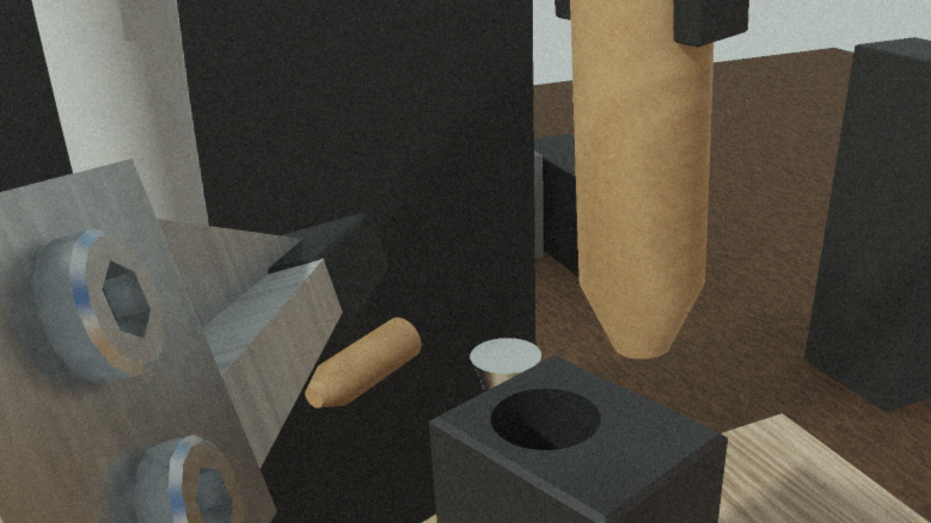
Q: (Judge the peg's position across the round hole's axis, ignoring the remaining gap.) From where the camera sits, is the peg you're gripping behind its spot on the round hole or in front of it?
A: In front
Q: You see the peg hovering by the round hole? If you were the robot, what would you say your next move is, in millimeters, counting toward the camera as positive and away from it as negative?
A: -8 mm
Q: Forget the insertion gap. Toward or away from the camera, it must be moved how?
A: Away from the camera
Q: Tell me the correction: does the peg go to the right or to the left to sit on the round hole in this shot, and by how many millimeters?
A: To the left, 24 millimeters
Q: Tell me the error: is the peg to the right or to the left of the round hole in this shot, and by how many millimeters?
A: To the right, 24 millimeters
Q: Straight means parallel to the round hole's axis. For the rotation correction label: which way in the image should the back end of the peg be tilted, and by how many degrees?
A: Right, 3°
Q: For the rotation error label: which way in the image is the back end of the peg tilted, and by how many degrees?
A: Left, 3°
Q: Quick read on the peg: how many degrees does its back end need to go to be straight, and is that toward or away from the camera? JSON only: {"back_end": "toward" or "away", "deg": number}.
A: {"back_end": "toward", "deg": 2}
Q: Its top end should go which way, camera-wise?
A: Toward the camera.
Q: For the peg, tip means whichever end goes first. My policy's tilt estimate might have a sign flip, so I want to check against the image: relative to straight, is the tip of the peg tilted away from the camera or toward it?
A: The tip is tilted toward the camera.
